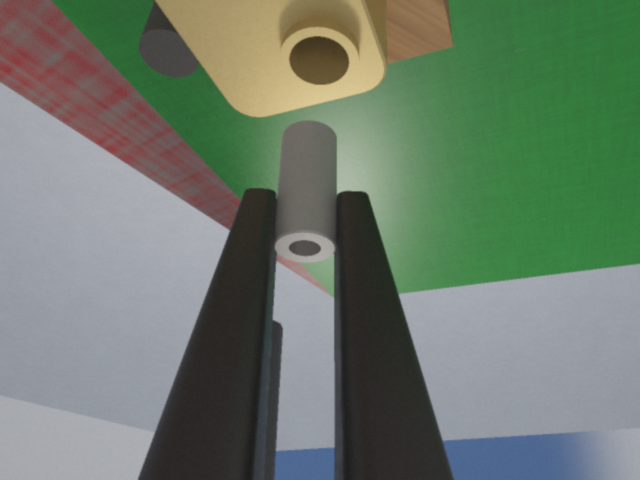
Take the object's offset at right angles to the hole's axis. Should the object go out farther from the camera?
Yes

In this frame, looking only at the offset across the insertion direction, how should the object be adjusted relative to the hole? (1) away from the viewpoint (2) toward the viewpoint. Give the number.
1

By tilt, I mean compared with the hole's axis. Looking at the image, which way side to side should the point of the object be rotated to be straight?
Right

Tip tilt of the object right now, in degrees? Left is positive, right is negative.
+2°
